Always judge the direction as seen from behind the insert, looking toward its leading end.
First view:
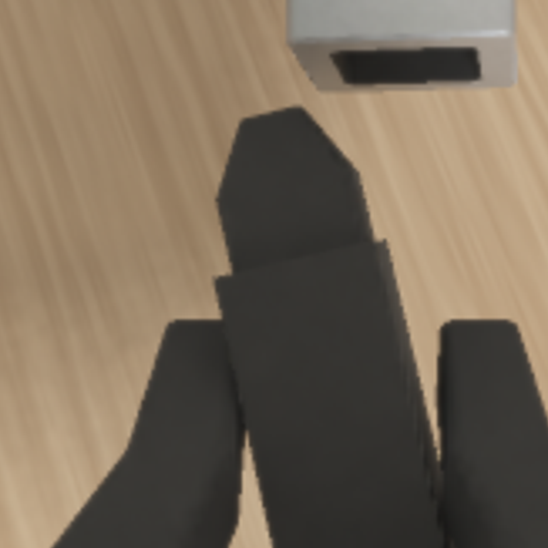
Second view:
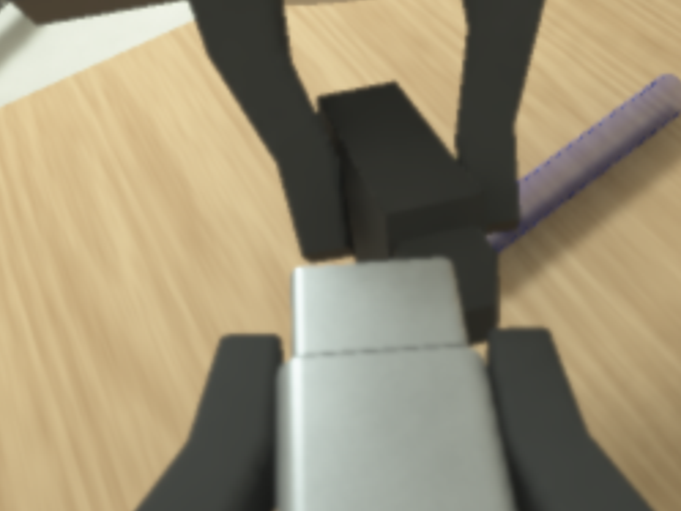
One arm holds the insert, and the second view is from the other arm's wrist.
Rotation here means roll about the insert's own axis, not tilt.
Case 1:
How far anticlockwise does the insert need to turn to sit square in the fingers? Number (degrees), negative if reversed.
-5

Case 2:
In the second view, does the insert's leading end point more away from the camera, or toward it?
Toward
